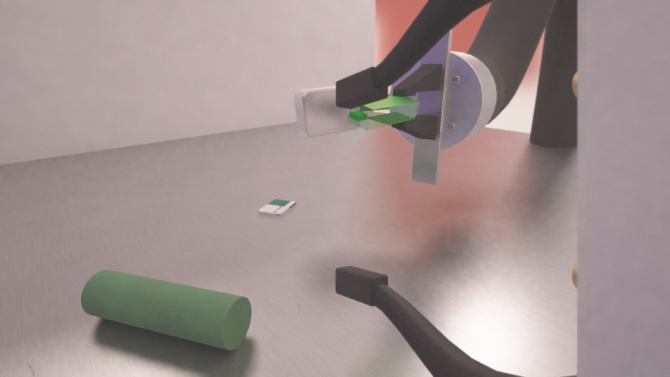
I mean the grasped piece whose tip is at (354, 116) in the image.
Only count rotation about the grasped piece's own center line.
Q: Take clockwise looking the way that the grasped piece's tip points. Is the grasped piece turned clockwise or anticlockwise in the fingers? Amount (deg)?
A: 16.3 degrees anticlockwise
